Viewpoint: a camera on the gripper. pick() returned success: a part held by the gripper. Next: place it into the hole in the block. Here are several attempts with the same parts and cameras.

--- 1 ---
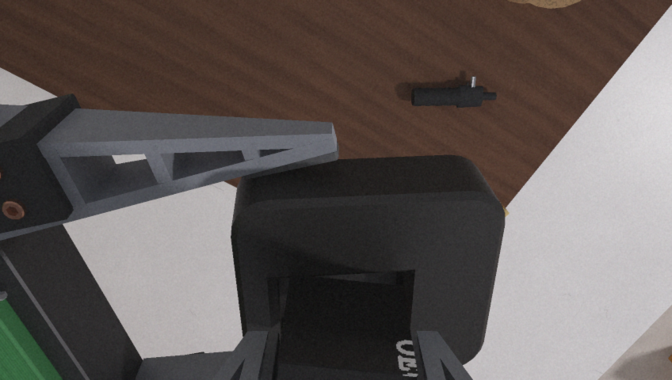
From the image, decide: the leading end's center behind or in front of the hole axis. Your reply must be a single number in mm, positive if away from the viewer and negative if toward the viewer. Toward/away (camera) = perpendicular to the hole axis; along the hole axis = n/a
-3.1

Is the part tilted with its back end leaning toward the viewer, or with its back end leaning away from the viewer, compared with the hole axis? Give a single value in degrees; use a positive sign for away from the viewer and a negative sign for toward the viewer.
-6

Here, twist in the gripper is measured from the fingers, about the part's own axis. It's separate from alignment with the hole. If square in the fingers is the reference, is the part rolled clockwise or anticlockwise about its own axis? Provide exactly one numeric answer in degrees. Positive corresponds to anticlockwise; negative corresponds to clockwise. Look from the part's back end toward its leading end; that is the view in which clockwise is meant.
-7
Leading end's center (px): (341, 310)
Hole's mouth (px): (341, 316)
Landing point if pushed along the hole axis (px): (340, 304)
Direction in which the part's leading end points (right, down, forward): [0.01, -0.42, 0.91]
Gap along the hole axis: 1.8 mm

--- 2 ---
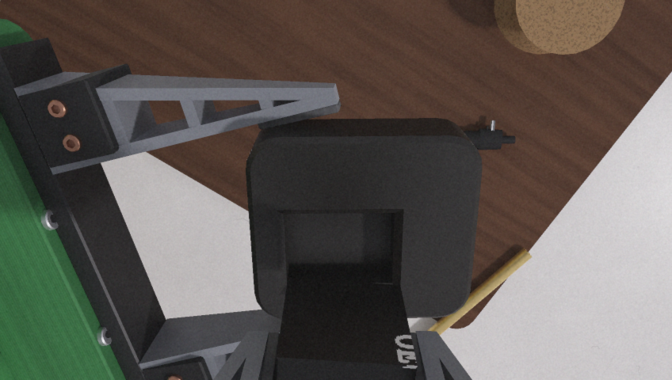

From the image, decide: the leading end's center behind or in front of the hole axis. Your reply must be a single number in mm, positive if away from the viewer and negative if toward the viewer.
2.3

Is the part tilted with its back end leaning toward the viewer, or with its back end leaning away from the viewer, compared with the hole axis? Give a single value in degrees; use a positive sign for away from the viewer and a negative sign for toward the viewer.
0

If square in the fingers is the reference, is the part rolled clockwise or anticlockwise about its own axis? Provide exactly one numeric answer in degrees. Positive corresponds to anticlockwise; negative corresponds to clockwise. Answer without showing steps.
-5
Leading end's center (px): (340, 313)
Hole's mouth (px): (339, 253)
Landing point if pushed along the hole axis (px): (339, 261)
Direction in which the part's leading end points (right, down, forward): [0.00, -0.37, 0.93]
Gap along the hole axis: 20.5 mm

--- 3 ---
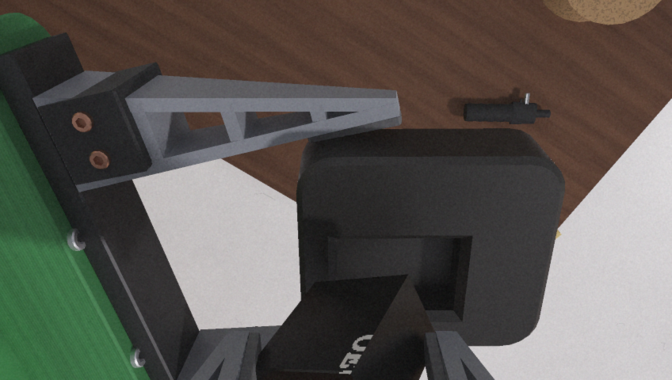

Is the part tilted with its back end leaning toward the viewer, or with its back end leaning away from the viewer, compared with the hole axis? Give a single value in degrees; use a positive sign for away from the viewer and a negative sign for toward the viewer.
3

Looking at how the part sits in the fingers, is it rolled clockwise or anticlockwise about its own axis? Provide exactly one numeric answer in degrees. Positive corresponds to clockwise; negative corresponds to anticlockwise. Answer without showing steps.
-27
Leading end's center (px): (374, 308)
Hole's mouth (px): (397, 280)
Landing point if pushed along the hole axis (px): (372, 282)
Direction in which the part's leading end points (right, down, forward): [0.45, -0.49, 0.74]
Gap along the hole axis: 8.4 mm

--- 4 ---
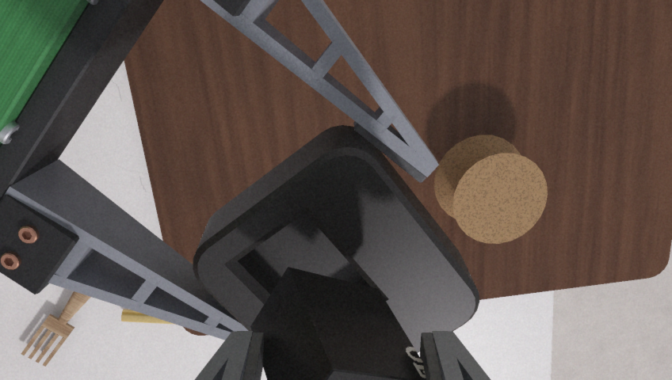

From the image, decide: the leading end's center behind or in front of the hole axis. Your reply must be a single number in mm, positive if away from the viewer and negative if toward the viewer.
-1.2

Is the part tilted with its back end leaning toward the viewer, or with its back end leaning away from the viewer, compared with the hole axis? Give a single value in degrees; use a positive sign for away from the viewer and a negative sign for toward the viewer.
10

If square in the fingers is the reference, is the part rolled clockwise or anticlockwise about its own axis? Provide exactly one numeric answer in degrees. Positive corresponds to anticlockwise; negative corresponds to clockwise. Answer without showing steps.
-33
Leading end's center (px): (316, 306)
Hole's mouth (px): (308, 282)
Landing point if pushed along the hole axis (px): (316, 277)
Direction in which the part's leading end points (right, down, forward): [-0.35, -0.53, 0.78]
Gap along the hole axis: 10.5 mm

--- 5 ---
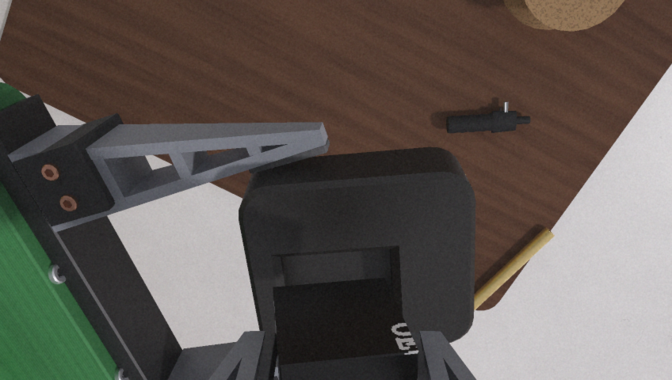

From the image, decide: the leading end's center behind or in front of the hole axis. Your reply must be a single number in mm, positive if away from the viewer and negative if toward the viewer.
-6.8

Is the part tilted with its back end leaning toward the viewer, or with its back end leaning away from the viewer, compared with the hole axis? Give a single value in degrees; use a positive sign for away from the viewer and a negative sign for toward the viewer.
-5

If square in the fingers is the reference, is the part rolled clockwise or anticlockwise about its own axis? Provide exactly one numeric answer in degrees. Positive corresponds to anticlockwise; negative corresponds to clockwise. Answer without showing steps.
0
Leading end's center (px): (329, 314)
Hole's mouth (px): (339, 290)
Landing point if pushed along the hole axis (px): (331, 265)
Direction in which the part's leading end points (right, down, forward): [-0.15, -0.34, 0.93]
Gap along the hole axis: 17.7 mm

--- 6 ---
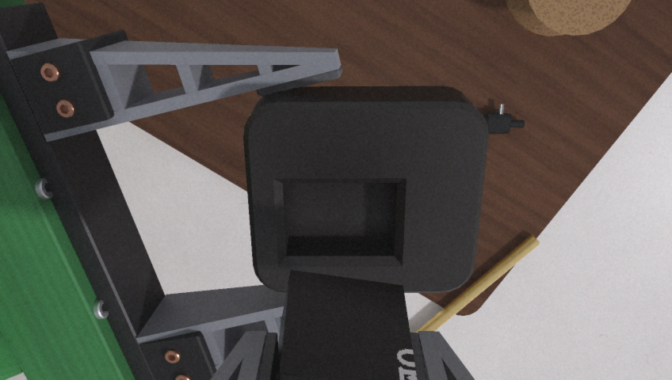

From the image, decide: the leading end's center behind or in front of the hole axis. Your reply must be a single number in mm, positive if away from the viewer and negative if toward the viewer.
7.9

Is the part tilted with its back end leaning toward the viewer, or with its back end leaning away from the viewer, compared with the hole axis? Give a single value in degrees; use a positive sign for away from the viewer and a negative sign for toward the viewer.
10

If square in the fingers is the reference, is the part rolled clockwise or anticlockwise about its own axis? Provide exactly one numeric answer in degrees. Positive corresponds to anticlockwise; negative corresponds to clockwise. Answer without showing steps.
-11
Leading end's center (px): (340, 304)
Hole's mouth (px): (340, 224)
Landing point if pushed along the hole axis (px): (340, 255)
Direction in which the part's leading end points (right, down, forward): [0.00, -0.54, 0.84]
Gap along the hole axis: 19.7 mm

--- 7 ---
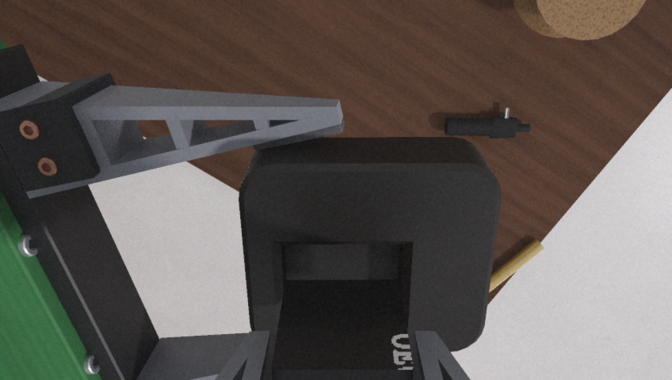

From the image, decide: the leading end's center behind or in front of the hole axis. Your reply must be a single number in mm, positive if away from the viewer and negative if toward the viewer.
0.0

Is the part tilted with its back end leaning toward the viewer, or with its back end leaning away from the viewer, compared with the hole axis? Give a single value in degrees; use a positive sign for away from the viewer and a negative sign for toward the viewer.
0

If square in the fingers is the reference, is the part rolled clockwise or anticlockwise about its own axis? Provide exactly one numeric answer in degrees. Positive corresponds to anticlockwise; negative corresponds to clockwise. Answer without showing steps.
0
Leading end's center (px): (342, 310)
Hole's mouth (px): (342, 286)
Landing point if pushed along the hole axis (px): (342, 286)
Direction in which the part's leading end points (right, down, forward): [0.01, -0.42, 0.91]
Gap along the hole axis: 8.1 mm
